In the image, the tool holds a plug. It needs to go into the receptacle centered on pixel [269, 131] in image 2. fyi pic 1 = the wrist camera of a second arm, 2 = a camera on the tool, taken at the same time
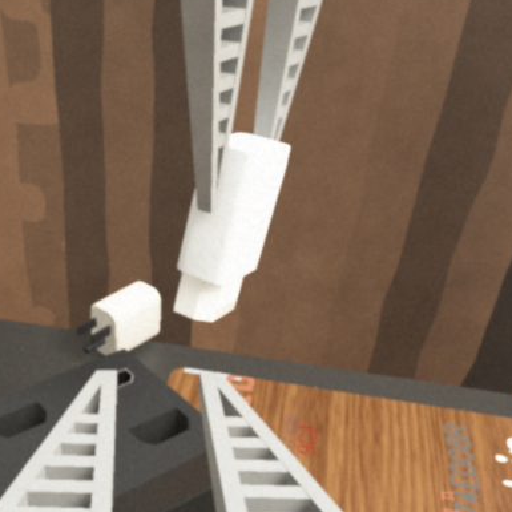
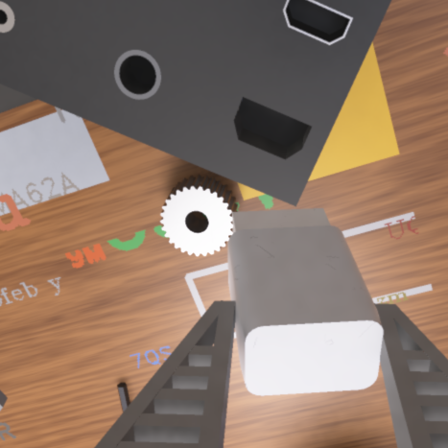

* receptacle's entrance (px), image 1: [162, 427]
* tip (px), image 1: [206, 308]
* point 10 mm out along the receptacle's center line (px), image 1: [163, 406]
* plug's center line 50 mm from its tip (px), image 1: [248, 148]
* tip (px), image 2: [277, 232]
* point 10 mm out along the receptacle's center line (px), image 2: [267, 140]
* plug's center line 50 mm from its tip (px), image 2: [311, 354]
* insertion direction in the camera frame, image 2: [0.12, -0.51, 0.85]
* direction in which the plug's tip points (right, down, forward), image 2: [-0.08, -0.57, 0.81]
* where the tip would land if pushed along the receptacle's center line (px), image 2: [288, 165]
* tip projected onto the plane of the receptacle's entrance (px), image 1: [195, 429]
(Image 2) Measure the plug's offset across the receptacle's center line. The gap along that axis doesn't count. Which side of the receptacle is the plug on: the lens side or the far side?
the far side
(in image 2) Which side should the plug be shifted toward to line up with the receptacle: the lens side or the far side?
the lens side
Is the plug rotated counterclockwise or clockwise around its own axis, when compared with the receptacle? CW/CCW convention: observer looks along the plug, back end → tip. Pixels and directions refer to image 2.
counterclockwise
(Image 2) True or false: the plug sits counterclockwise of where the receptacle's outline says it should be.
True.
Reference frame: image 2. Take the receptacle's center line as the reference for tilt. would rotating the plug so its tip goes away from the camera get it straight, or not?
yes
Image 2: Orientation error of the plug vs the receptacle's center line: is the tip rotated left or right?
left
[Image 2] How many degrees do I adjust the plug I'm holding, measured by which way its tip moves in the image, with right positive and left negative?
12°
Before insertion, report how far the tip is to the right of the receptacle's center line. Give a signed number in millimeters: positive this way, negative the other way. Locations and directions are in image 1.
+12
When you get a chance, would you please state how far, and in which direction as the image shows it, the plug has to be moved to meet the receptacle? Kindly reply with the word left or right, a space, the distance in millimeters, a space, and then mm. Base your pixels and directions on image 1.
left 12 mm
